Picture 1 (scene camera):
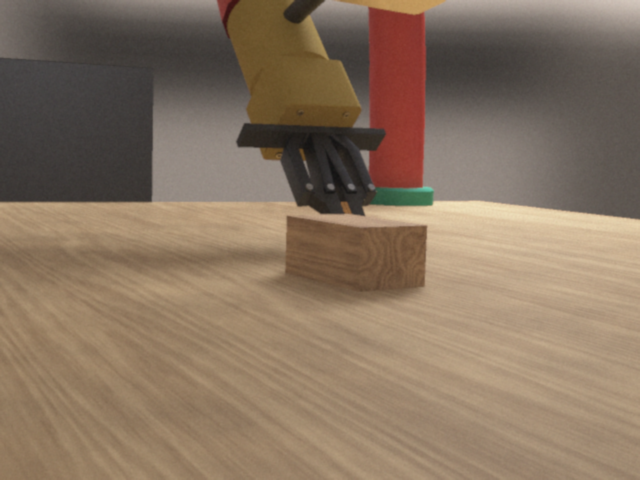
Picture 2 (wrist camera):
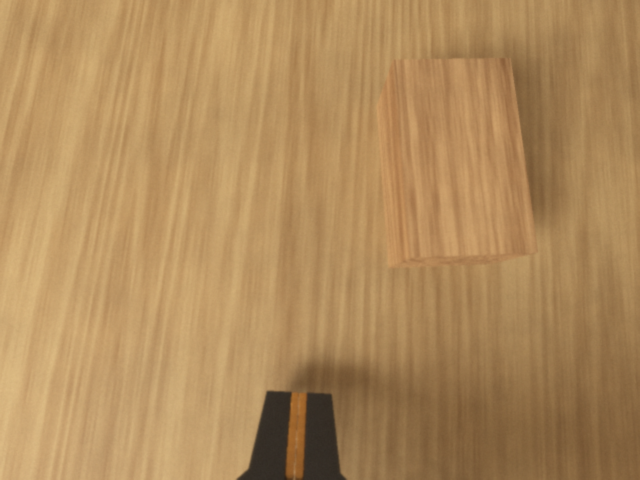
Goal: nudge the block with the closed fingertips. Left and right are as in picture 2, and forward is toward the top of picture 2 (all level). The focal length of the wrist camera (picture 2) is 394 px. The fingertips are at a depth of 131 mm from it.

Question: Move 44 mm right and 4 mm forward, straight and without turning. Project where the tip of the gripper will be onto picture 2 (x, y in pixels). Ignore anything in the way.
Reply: [428, 389]

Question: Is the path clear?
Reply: Yes
